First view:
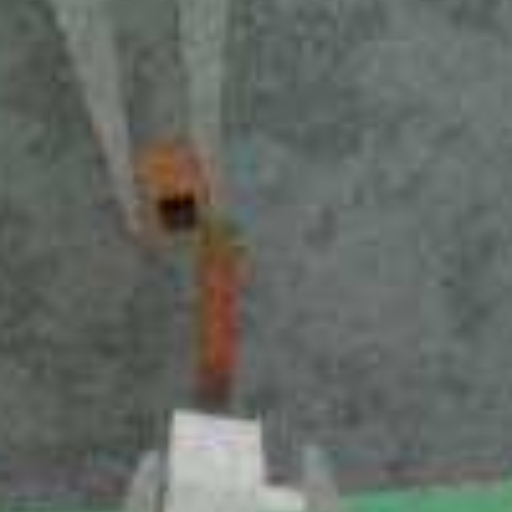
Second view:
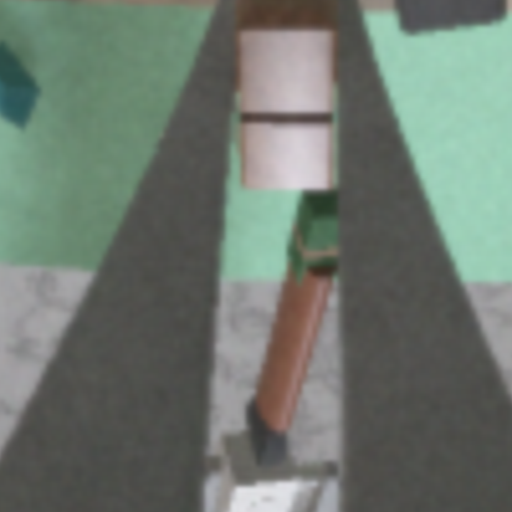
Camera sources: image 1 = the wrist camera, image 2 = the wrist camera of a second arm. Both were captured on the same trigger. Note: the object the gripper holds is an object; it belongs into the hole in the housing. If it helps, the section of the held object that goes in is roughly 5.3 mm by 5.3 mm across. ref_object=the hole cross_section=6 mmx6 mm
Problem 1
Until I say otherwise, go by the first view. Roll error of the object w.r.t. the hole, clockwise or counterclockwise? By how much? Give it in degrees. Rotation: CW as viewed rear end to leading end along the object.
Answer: Unclear from this view: somewhere between 34° clockwise and 4° counterclockwise. A closer look or another angle would help.
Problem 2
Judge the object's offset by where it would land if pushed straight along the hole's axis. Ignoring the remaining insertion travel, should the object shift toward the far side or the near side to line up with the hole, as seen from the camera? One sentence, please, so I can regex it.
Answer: It should shift toward the near side.
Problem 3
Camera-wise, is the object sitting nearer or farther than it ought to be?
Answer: farther
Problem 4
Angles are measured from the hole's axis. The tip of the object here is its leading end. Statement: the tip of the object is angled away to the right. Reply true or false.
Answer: true
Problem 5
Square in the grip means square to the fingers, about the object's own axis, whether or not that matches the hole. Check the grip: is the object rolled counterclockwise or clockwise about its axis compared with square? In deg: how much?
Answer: Unclear from this view: probably between 42° clockwise and 4° clockwise. A closer look or another angle would help.
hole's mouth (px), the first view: (178, 213)
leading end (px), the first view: (216, 237)
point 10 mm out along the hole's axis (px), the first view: (186, 236)
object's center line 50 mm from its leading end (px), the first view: (211, 419)
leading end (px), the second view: (328, 201)
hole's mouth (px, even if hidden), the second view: (288, 160)
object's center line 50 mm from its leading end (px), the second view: (266, 431)
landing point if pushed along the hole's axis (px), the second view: (329, 150)
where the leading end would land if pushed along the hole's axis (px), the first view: (208, 219)
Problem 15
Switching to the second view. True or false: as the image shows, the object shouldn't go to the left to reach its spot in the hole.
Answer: False
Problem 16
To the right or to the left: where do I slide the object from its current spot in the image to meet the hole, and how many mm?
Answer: To the left, 5 mm
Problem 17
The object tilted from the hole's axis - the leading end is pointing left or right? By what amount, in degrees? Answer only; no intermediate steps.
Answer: right, 10°
